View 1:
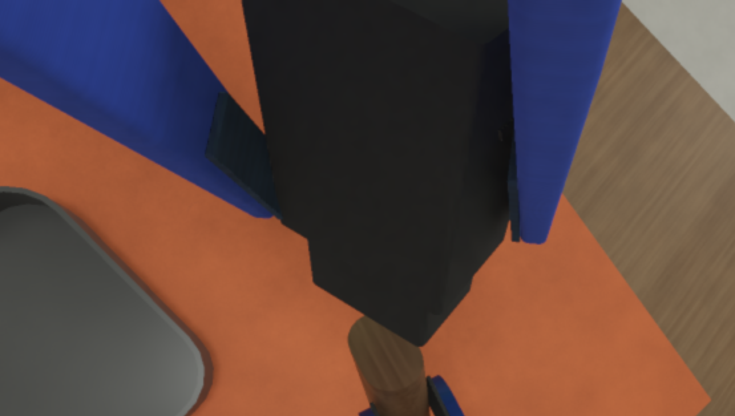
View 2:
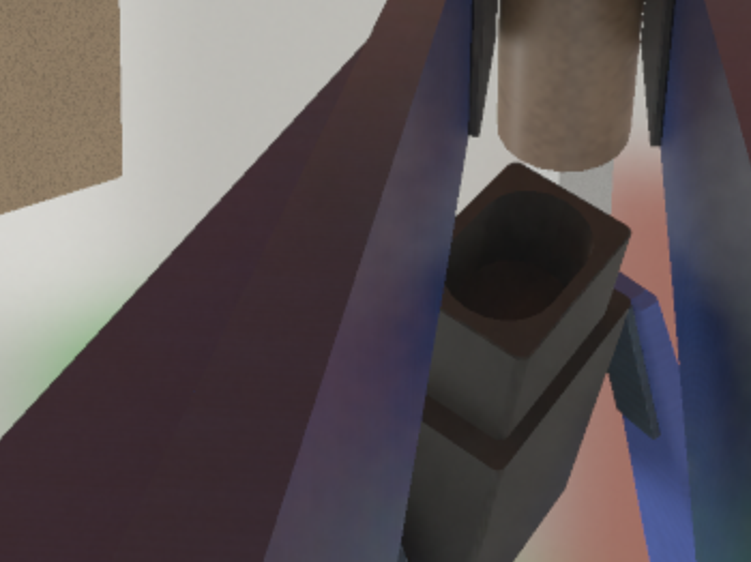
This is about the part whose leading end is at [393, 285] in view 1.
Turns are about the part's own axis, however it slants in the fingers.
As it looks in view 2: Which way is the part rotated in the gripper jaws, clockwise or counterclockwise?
Counterclockwise
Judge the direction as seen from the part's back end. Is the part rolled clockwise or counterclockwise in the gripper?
Clockwise
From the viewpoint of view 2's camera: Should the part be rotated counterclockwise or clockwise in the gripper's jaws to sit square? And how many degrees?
Clockwise, 22.9°
